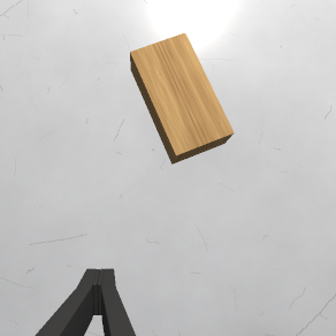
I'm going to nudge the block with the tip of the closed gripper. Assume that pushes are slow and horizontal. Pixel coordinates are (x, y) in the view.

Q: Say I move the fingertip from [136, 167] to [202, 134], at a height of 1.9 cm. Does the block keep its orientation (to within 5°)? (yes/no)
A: no
